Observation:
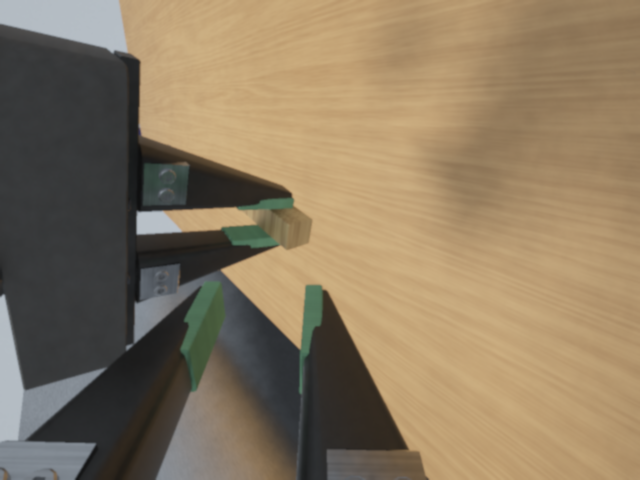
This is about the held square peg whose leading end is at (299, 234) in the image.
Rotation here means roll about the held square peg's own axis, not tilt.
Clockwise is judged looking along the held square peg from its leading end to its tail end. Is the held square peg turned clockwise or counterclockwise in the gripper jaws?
Counterclockwise

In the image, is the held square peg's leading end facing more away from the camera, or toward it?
Toward

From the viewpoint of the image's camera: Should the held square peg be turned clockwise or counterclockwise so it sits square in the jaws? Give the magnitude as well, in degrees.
Clockwise, 8.0 degrees

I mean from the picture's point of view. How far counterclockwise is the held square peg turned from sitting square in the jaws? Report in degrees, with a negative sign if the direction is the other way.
8.0

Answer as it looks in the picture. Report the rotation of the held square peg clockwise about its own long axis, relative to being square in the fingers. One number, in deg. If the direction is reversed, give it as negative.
-8.0
